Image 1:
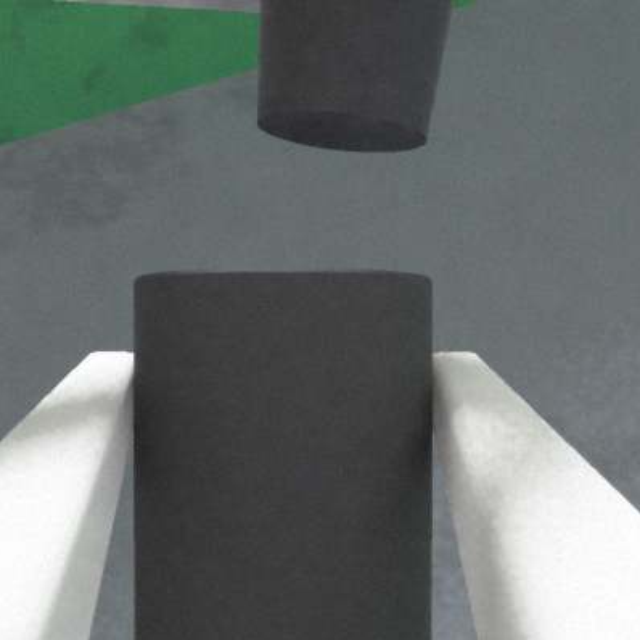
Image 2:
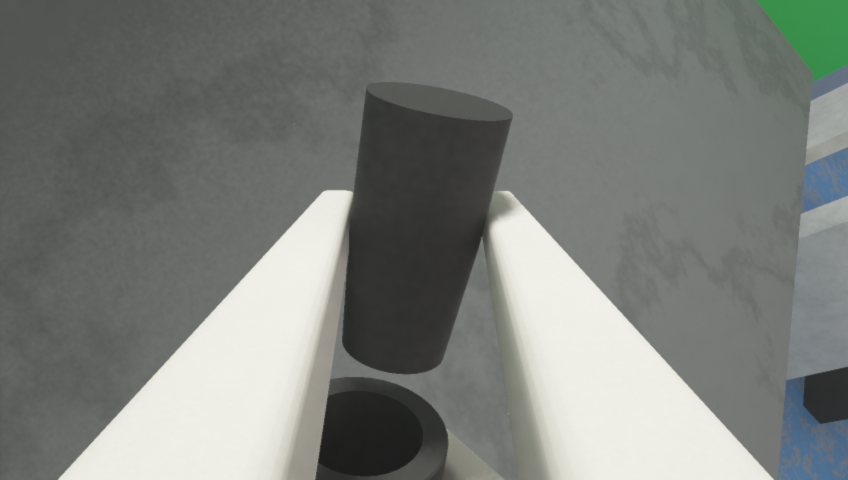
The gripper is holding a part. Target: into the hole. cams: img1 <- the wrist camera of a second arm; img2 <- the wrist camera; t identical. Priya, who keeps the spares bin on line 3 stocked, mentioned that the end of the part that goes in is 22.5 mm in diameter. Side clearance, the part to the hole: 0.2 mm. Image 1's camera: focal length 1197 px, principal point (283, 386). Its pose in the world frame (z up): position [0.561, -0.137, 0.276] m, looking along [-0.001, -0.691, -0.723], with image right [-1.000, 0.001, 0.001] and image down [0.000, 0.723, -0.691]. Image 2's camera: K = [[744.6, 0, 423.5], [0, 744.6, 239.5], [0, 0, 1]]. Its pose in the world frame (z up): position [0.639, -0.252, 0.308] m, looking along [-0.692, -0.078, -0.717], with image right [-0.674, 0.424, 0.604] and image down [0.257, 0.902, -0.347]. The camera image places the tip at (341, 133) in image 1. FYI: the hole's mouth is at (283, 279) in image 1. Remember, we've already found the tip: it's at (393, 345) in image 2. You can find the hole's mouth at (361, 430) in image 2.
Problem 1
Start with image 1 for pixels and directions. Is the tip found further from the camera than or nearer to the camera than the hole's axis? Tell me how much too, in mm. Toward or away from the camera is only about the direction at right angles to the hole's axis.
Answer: further, 0.7 mm
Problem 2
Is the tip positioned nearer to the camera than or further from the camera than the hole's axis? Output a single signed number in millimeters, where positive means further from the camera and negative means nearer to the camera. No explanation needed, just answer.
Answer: 0.7
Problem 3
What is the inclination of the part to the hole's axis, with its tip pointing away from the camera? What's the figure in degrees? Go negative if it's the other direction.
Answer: -2
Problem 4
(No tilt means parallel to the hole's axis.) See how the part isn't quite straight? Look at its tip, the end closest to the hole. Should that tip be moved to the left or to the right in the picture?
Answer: Right
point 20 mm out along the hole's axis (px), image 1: (283, 95)
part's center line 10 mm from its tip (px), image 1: (351, 42)
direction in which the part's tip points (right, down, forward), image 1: [-0.11, 0.99, -0.01]
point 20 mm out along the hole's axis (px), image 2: (371, 341)
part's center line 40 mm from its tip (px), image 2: (433, 132)
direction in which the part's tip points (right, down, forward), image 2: [-0.18, 0.92, 0.36]
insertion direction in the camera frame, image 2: [-0.12, 0.88, 0.45]
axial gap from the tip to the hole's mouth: 16.0 mm
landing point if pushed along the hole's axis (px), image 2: (384, 414)
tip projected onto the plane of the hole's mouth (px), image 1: (341, 279)
